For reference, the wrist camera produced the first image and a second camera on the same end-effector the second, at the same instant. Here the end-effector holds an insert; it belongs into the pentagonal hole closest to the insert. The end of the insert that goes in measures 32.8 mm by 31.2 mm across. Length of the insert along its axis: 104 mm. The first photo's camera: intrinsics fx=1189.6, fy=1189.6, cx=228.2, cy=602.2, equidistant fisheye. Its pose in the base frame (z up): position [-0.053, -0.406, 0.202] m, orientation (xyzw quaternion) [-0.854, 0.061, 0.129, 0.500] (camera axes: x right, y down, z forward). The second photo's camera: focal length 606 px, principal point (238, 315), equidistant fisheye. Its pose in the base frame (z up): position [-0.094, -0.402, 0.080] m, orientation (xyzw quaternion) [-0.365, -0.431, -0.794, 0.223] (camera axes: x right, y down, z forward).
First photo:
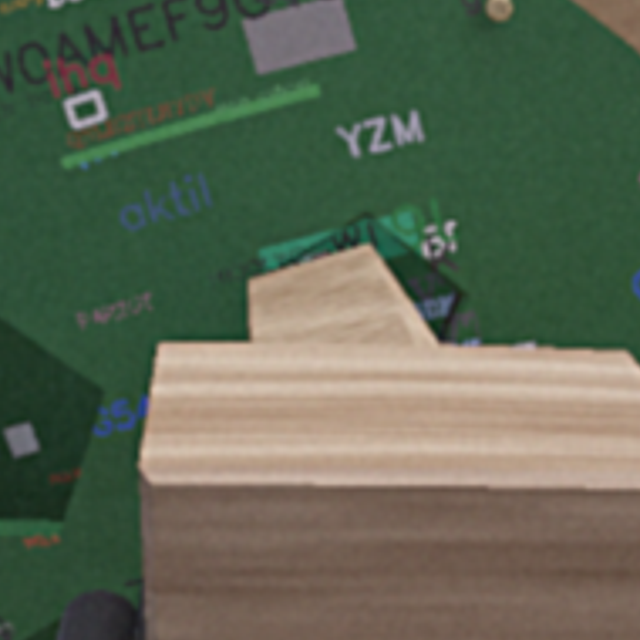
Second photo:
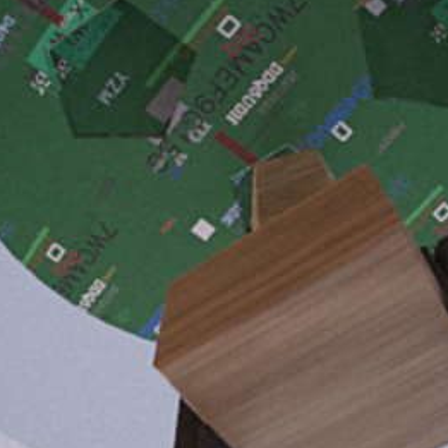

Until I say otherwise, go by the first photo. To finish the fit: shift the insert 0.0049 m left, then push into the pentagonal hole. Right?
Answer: Not yet. That move goes the wrong way. Tilt the insert's back end 2° towards the camera, pivoting on its leading end. Turn it 16° counterclockwise, as seen from its back end. Shift the insert 0.0049 m right. Then slide it straight in.
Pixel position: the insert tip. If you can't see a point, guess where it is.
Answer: (333, 340)
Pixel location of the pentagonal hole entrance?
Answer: (359, 323)
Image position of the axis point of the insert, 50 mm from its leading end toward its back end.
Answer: (364, 466)
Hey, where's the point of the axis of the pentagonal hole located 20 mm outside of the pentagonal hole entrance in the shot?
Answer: (369, 359)
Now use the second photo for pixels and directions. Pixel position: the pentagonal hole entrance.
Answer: (283, 198)
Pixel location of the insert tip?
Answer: (295, 195)
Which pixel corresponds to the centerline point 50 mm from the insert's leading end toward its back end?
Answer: (312, 262)
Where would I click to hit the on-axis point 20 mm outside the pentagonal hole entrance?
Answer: (289, 221)
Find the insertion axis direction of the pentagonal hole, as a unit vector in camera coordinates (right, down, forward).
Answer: [-0.04, -0.53, 0.85]
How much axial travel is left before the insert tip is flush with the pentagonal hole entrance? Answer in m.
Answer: 0.0067 m
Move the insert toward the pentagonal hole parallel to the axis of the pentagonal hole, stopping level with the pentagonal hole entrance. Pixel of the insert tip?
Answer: (293, 188)
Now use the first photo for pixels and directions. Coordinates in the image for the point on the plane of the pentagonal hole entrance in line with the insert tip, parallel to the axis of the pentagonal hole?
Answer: (331, 328)
